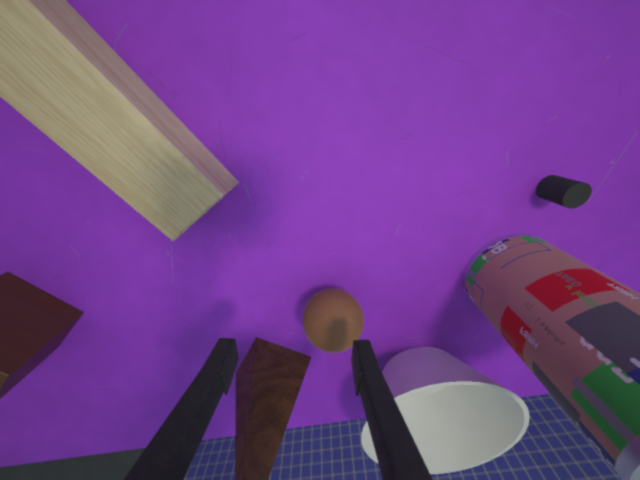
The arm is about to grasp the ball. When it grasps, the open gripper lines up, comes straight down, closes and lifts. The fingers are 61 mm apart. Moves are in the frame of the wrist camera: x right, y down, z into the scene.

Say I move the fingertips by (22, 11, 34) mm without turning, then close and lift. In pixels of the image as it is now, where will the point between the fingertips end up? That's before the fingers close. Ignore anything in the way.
(332, 343)

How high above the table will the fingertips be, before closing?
45 mm

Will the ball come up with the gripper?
No.

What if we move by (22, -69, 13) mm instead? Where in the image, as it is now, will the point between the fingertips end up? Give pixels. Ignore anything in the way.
(335, 221)

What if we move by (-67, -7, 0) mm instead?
(169, 337)
